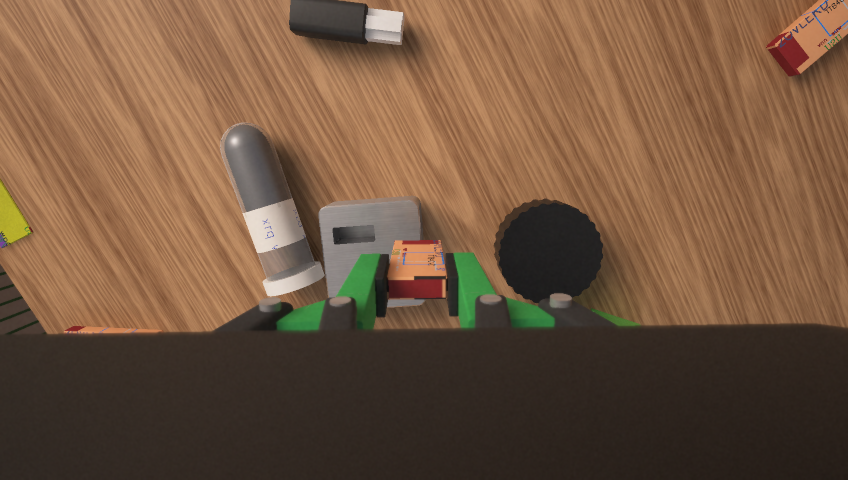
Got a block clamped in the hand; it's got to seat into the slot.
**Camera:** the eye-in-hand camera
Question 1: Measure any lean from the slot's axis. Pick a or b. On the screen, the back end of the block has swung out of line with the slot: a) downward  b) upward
a
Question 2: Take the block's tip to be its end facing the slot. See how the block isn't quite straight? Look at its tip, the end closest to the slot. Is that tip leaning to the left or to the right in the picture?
Left
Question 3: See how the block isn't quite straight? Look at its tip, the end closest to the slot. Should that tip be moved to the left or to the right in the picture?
Right
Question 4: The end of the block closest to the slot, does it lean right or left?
It leans left.
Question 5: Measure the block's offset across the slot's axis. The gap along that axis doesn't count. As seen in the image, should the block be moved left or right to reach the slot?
Left
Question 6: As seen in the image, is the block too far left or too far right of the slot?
Too far right
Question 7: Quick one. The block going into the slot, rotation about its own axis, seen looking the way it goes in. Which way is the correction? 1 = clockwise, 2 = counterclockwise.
2
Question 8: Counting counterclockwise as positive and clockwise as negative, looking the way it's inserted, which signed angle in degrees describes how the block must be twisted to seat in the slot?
4°
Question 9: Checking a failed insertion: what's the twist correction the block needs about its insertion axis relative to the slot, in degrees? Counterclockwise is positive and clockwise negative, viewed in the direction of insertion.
4°
